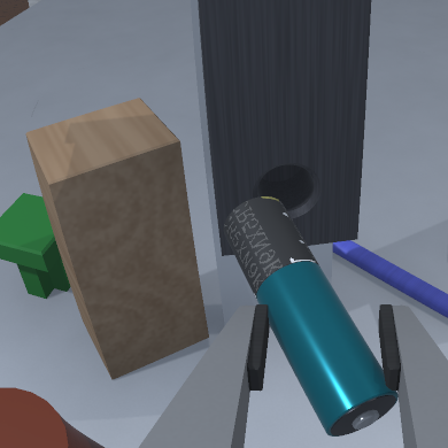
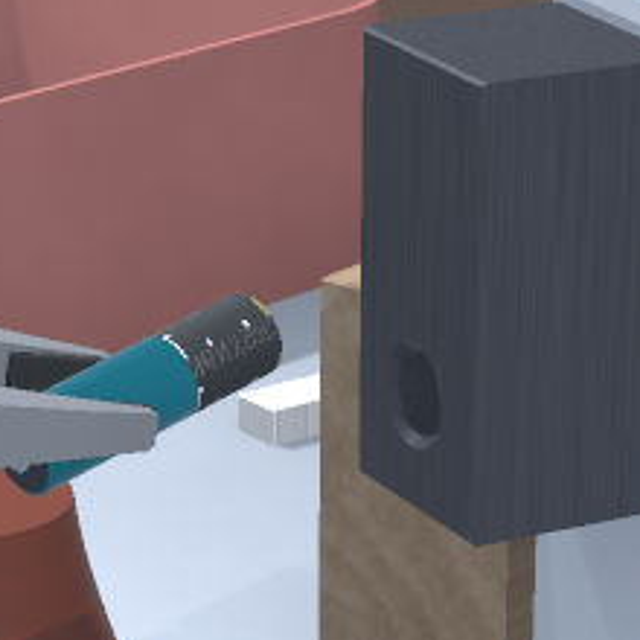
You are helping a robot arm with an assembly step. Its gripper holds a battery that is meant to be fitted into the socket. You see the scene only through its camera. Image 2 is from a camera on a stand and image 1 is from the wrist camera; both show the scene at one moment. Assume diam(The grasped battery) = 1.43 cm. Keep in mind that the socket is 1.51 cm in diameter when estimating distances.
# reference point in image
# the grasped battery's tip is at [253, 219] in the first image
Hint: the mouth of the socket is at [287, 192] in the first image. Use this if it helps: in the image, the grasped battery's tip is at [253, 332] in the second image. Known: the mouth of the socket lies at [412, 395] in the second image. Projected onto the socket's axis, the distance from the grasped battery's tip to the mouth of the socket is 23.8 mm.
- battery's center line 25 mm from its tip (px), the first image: [302, 308]
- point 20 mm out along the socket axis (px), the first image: [301, 241]
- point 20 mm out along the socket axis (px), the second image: [306, 413]
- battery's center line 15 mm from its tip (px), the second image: [185, 368]
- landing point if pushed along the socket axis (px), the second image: [380, 311]
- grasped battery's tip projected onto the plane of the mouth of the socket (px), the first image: [242, 160]

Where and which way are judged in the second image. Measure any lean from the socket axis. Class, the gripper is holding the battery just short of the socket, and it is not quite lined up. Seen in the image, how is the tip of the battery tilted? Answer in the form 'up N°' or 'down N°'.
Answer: up 15°

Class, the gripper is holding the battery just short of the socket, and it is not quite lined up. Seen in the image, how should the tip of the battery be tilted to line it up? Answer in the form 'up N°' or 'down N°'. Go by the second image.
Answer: down 15°

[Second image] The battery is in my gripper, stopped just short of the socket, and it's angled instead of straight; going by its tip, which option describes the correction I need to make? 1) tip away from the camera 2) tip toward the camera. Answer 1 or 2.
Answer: 2

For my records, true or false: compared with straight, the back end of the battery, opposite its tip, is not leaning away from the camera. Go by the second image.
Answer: True

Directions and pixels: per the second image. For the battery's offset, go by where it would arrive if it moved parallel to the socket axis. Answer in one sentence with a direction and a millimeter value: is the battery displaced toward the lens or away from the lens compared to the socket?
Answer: It is displaced 6.2 mm away from the lens.

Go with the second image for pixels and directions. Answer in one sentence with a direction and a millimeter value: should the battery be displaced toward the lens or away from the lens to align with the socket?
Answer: It should be displaced 6.2 mm toward the lens.

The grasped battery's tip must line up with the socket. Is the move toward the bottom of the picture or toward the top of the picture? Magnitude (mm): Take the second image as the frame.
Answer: 14.4 mm down

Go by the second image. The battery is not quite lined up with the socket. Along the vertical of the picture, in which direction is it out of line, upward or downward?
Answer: Upward

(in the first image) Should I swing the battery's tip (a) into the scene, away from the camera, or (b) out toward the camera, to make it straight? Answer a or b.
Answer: a

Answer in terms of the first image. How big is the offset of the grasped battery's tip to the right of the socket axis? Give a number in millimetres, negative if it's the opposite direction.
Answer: -9.2

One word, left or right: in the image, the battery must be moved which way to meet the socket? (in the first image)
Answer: right
